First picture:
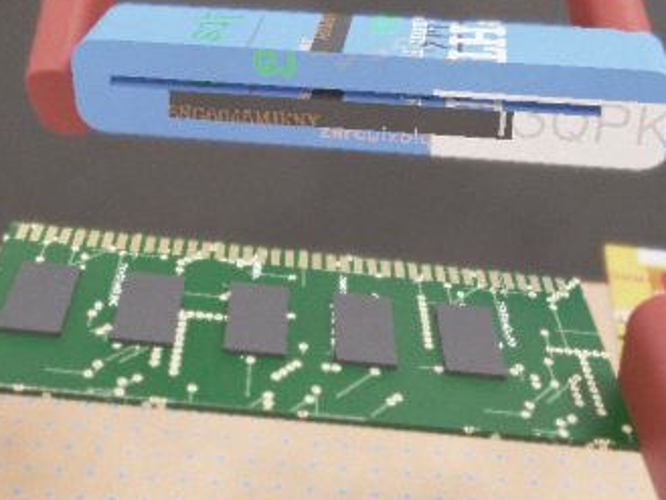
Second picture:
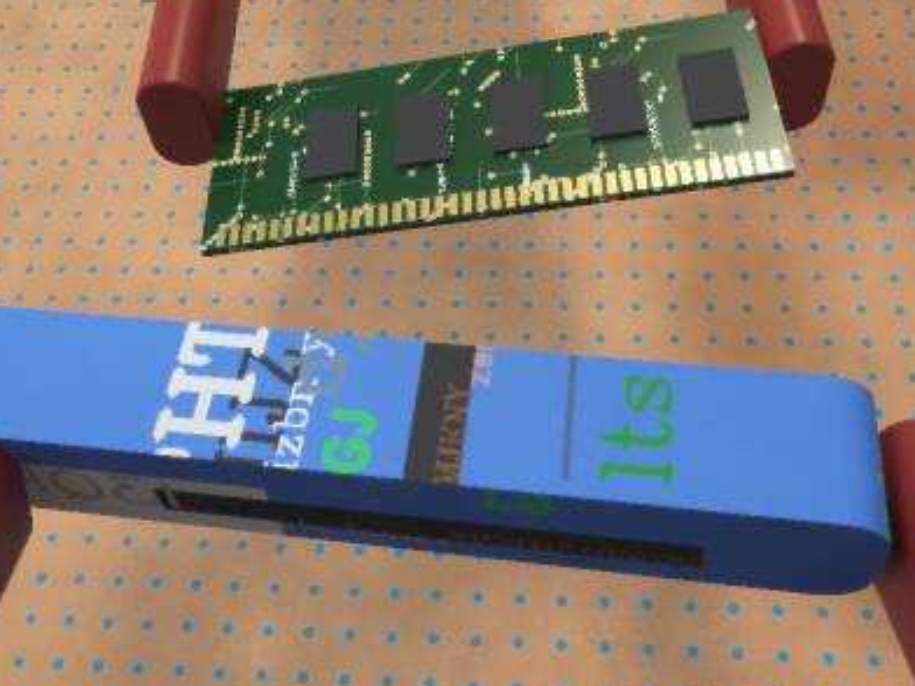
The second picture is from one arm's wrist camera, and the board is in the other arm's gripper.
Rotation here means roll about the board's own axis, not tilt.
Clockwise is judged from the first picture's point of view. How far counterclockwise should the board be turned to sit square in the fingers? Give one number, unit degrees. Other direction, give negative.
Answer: 8
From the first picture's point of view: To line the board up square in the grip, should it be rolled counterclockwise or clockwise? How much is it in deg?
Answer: Counterclockwise, 8°
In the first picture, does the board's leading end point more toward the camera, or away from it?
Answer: Away
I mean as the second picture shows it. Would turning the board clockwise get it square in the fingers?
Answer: Yes
